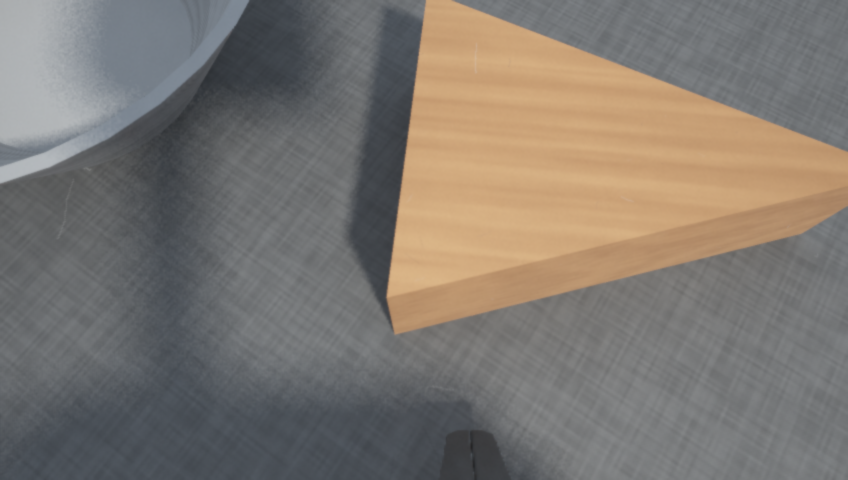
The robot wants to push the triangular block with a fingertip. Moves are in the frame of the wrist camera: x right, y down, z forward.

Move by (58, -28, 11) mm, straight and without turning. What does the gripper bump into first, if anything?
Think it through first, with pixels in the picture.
Path of the gripper's tip: (469, 438) to (714, 303)
Height above the table: 8 mm to 8 mm
Nothing is in the way.
Answer: Nothing

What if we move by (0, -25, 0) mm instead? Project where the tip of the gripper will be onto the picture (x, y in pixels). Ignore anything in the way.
(469, 321)

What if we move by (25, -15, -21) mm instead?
(620, 394)
